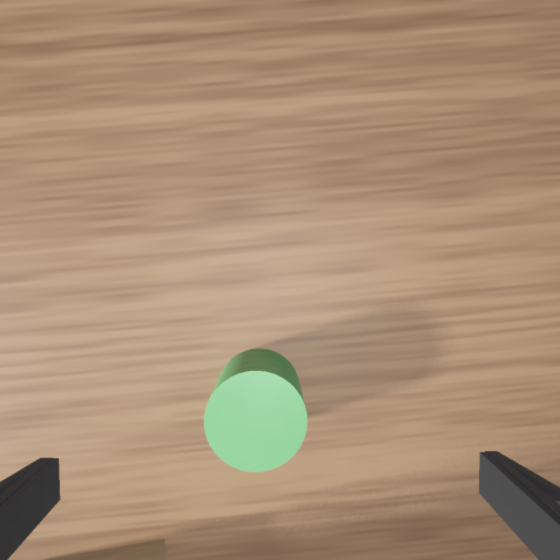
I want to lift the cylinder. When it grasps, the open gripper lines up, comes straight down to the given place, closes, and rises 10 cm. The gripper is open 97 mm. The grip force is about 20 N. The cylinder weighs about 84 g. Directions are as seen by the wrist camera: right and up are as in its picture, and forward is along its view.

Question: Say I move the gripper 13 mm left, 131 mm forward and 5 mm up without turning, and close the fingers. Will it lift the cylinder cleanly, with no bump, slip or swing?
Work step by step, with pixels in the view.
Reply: Open fingertips: [166, 352] and [339, 351]
Their height above the table: 16 mm
Way in: clear.
The fingers overlap it by 33 mm from their tips.
They meet a corner or a slope.
That's too steep for friction to hold.
Answer: No.
